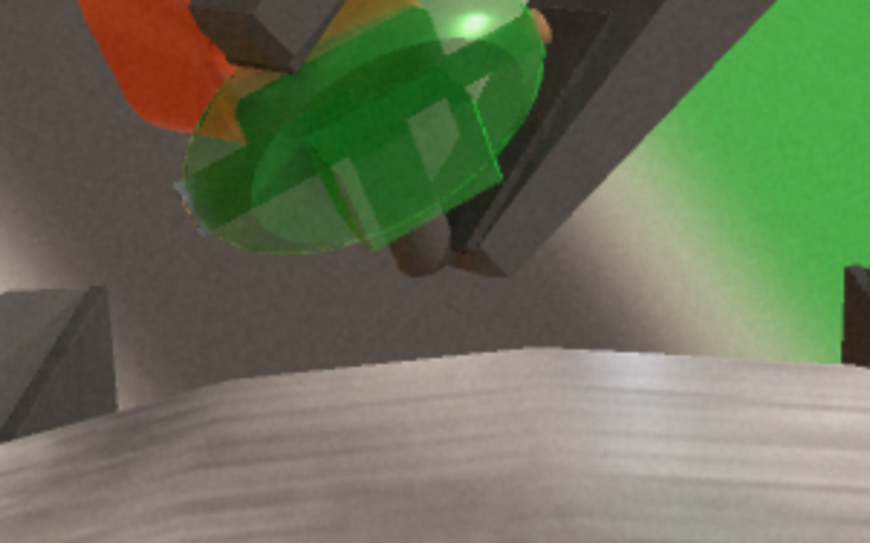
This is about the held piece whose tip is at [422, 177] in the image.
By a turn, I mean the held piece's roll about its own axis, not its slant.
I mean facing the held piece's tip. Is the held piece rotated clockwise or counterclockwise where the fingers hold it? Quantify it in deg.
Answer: clockwise, 18 degrees
